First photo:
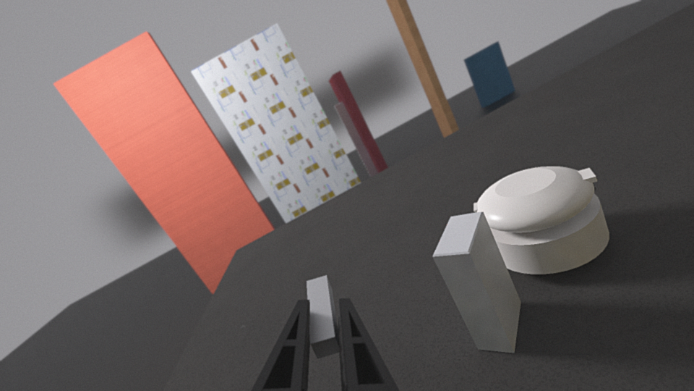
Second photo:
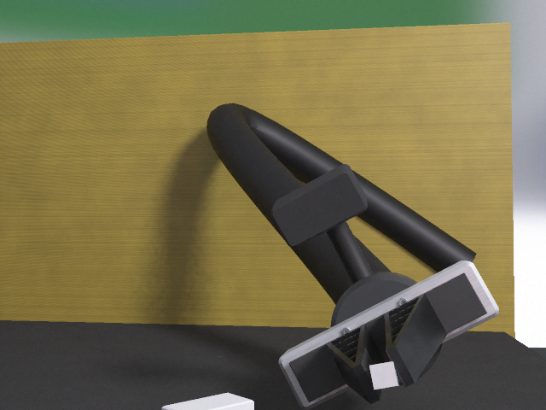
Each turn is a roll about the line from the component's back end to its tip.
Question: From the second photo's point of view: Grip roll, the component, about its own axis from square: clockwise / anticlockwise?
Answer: clockwise

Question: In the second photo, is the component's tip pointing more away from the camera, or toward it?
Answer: toward
